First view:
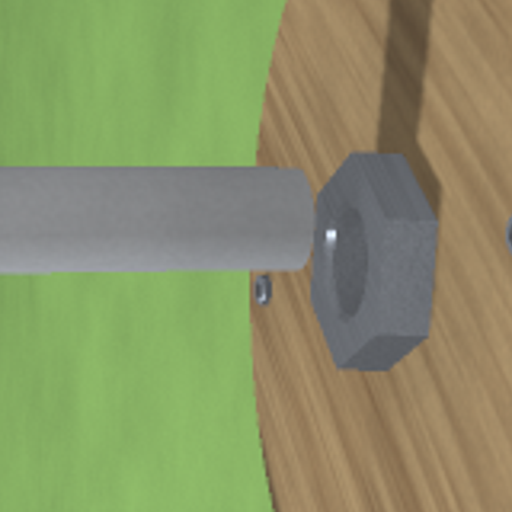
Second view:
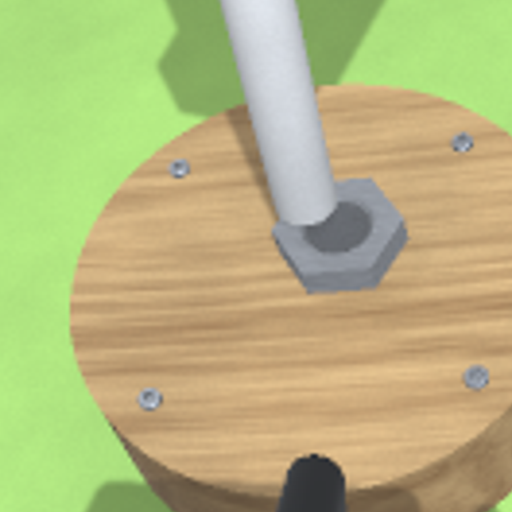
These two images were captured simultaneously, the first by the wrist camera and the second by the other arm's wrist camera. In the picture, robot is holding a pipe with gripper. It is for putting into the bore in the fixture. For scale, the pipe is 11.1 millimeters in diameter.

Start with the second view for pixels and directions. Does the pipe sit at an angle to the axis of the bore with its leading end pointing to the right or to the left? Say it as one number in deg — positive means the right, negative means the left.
-2
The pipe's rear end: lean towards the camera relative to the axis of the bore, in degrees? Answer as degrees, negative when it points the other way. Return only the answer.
1
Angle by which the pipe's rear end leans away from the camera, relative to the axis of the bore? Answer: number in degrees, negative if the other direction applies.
-1
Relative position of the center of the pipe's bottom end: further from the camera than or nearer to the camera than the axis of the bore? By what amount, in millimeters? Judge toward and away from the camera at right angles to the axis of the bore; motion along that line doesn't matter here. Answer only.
Further, 3.1 mm
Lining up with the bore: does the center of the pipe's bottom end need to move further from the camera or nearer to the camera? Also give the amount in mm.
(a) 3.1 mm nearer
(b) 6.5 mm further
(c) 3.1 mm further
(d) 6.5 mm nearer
a
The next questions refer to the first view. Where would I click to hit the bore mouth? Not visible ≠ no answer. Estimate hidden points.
[345, 261]
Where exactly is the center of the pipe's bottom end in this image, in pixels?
[296, 218]
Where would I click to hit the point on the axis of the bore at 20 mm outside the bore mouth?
[168, 256]
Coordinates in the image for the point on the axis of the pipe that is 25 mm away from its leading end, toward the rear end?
[73, 219]
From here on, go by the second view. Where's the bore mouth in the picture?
[337, 224]
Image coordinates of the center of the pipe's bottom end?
[305, 200]
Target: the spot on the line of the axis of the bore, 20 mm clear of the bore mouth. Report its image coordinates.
[315, 150]
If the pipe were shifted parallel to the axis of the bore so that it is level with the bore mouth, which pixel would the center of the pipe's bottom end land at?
[311, 218]
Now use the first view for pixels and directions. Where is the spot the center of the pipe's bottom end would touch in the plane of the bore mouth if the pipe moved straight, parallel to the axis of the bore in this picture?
[337, 220]
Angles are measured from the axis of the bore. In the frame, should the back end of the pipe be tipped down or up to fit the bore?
up
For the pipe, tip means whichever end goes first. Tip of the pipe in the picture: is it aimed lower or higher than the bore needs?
higher
